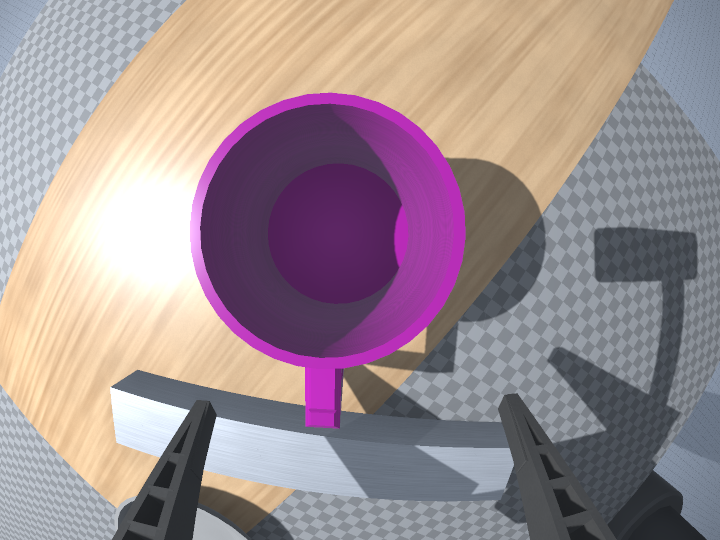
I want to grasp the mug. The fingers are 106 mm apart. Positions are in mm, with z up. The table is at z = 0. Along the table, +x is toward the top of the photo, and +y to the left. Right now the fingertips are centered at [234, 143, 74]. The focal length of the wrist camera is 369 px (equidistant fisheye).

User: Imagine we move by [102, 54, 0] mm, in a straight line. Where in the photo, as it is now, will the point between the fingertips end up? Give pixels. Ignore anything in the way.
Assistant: [202, 120]

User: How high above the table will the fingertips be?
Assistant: 74 mm

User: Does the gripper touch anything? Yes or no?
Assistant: Yes

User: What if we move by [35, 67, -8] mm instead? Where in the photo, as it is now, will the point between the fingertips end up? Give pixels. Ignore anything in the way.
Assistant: [178, 309]

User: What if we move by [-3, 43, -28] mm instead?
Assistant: [257, 386]
